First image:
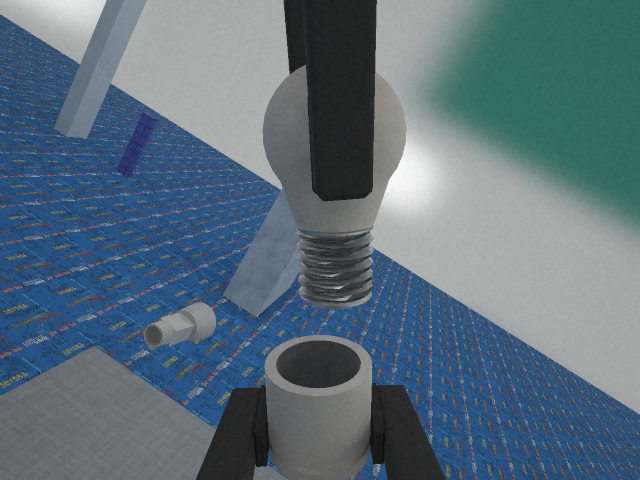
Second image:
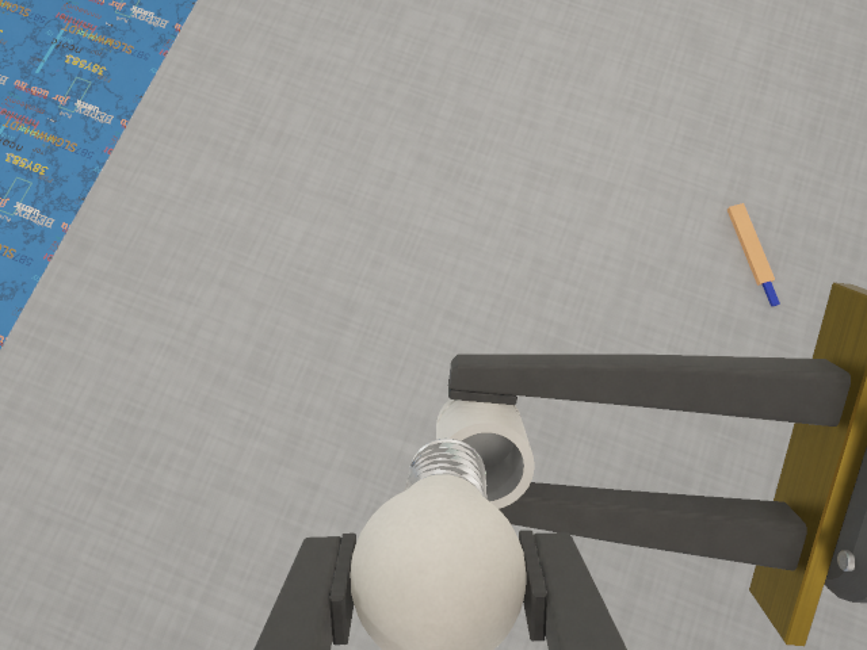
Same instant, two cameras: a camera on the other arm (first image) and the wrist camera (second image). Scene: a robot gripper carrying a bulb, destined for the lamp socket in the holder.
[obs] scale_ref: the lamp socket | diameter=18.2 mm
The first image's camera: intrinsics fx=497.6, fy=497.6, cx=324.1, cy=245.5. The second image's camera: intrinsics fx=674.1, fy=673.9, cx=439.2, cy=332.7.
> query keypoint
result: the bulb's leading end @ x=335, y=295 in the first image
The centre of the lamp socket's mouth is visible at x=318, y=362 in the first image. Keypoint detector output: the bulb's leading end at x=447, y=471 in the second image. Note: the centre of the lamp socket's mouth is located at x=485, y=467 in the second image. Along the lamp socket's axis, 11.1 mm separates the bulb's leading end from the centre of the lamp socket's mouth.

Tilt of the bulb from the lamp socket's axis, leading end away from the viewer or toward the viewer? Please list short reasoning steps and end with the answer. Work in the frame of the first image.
Leading end at x=335, y=295
20 mm back along its center line: x=334, y=208
If it were straight, that would be at x=335, y=210
The difference has a component of 1.7 px away from the viewer
At about 1.29 px/mm, that's 1.7 / 1.29 = 1.3 mm
Its back end leans asin(1.3 / 20) = 4° that way, so its leading end points toward the viewer
Answer: toward
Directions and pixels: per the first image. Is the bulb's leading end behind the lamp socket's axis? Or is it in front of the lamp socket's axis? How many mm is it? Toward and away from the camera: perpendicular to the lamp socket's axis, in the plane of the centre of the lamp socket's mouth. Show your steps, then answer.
The first image: leading end at x=335, y=295, lamp socket at x=318, y=362
The second image: leading end at x=447, y=471, lamp socket at x=485, y=467
Let g be the gap along the axis, d the offset away from the first image's camera, and s the offset to the right in the first image
s ≈ 3.8 mm
In the first image it looks 14.6 mm out along the axis: 0.84 g + 0.55 d - 0.01 s = 14.6
In the second image it looks -8.3 mm across the axis (right is positive): -0.96 d + 0.28 s = -8.3
Solving: g = 11.0 mm, d = 9.8 mm
Answer: 9.8 mm behind
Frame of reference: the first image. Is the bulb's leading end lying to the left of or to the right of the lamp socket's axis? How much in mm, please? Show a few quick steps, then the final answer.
Leading end at x=335, y=295, lamp socket at x=318, y=362
Gap along the axis ≈ 11.1 mm
Pushed straight in, it lands at x=335, y=338
Its miss has a component of 17.1 px to the right
Scale that way ≈ 4.46 px/mm
Offset = 17.1 / 4.46 = 3.8 mm
Answer: 3.8 mm right
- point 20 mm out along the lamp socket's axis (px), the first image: x=317, y=276
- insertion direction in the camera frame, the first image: [0.01, 0.94, 0.34]
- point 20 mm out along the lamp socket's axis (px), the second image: x=493, y=513
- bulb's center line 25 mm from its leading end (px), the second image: x=441, y=537
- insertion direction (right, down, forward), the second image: [-0.01, -0.29, 0.96]
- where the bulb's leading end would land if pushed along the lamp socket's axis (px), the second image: x=446, y=448
